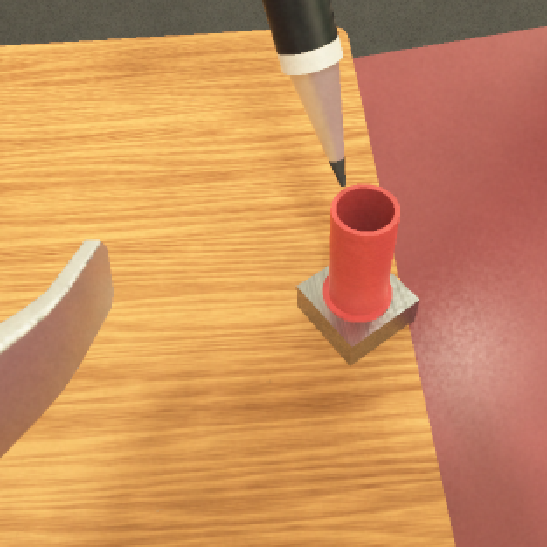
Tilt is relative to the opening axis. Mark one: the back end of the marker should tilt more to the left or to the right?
right
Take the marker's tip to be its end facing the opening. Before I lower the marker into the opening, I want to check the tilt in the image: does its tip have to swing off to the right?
No
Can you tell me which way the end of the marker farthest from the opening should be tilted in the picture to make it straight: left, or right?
Right
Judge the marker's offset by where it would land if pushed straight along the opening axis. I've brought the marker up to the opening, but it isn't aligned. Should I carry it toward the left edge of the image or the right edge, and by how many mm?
The right edge, 7.0 mm
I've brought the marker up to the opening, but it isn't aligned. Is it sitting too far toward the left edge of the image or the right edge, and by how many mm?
The left edge, 7.0 mm
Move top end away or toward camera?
toward
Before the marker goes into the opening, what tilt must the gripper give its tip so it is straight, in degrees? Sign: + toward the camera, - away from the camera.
-16°
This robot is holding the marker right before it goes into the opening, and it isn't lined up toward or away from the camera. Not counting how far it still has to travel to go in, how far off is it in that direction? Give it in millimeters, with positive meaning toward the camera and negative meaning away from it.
-3.2 mm
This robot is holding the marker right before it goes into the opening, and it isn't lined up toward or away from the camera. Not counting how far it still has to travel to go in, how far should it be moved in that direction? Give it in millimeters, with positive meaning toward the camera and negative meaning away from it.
+3.2 mm
